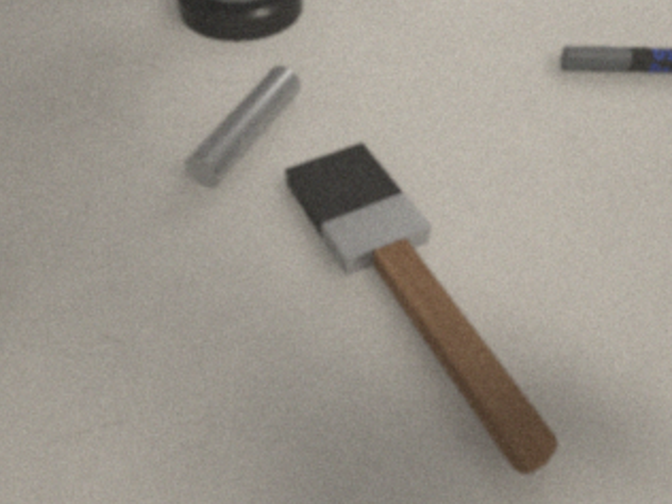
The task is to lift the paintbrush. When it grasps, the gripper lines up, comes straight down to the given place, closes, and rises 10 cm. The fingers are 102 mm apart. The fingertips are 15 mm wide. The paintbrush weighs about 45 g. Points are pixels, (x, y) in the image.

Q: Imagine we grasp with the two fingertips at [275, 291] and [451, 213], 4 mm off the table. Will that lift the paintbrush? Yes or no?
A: Yes
